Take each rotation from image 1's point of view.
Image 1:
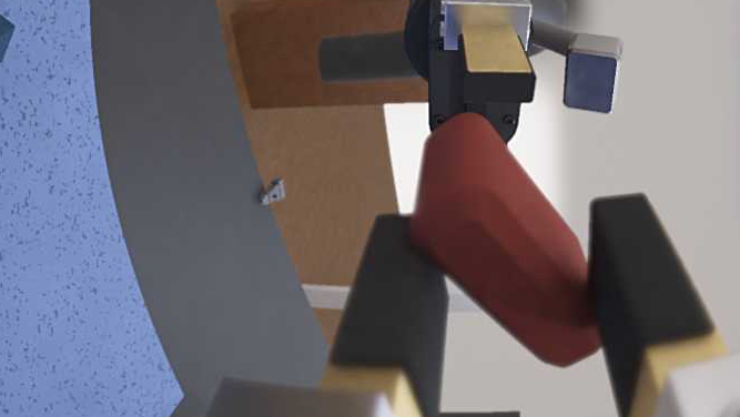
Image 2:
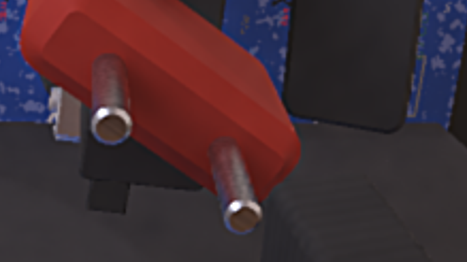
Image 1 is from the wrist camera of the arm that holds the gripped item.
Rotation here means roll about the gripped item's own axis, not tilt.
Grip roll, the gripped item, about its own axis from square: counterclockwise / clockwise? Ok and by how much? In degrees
counterclockwise, 30°
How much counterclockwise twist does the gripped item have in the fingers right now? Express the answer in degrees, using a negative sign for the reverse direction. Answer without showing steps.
30
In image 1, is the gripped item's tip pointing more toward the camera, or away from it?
away
